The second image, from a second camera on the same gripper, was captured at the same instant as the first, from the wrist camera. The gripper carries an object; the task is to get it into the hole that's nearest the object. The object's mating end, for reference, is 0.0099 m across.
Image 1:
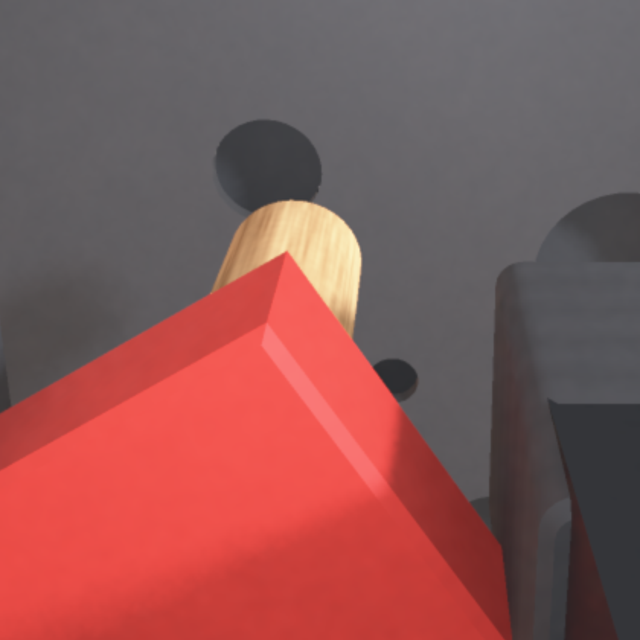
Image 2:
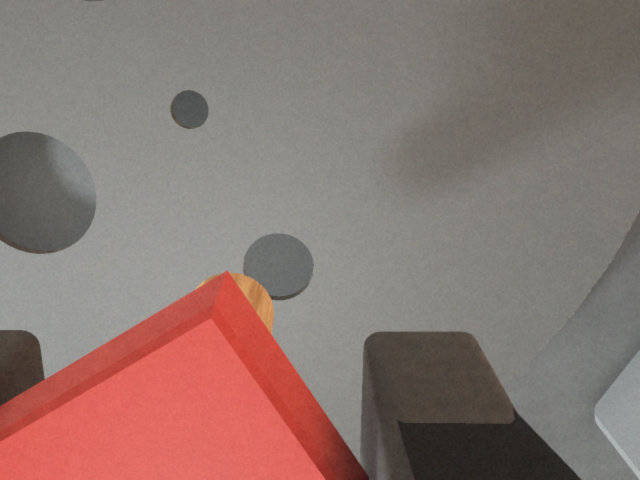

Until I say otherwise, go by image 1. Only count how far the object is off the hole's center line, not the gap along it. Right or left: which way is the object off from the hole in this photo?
It's off to the right.
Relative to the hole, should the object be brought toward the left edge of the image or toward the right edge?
It should be brought toward the left edge.
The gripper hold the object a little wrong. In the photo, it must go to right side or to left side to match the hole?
Left side
